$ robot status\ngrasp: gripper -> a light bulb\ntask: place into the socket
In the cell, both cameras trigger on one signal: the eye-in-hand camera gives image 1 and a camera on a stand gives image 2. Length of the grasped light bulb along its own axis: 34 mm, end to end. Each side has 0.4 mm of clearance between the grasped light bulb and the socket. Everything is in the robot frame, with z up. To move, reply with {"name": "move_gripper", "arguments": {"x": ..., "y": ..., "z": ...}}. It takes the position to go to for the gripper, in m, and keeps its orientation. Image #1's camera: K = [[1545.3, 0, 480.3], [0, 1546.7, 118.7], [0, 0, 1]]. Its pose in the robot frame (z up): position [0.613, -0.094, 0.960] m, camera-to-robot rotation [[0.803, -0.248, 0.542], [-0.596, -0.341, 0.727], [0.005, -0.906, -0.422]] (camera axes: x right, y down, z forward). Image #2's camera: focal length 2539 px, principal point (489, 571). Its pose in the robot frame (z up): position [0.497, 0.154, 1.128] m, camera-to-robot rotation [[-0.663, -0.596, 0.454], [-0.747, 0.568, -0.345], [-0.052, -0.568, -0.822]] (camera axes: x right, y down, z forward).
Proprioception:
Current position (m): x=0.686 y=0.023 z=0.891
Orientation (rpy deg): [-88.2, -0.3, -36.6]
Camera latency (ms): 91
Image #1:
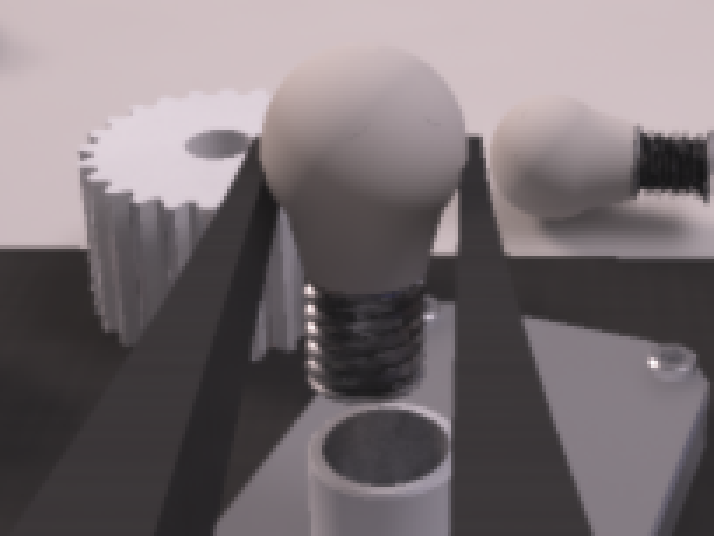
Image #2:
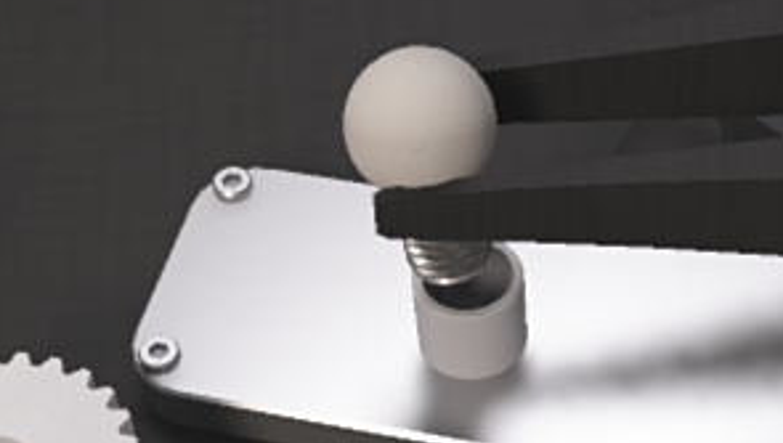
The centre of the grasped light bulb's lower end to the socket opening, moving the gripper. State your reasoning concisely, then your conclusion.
Now at x=0.686 y=0.023 z=0.891
Move by x=0.000 y=-0.003 z=-0.007
x: 0.686 + 0.000 = 0.686
y: 0.023 - 0.003 = 0.020
z: 0.891 - 0.007 = 0.884
Answer: {"name": "move_gripper", "arguments": {"x": 0.686, "y": 0.020, "z": 0.884}}
